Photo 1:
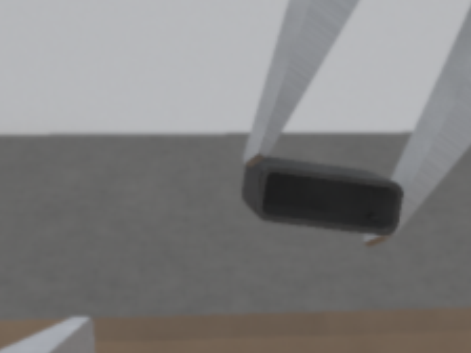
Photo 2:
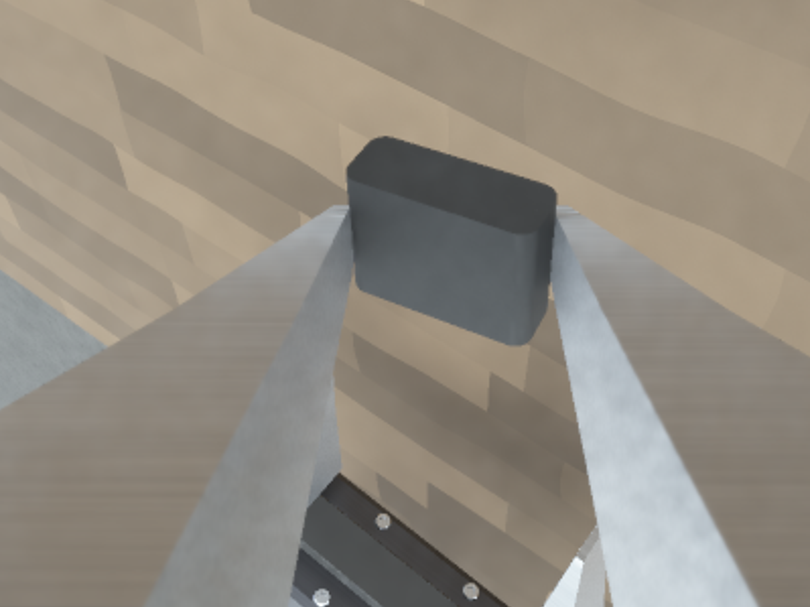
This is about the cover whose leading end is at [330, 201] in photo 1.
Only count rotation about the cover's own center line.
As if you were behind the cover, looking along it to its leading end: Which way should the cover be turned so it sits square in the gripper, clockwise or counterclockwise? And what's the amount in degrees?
Counterclockwise, 26°
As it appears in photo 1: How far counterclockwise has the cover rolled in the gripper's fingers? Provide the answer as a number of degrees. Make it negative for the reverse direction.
+26
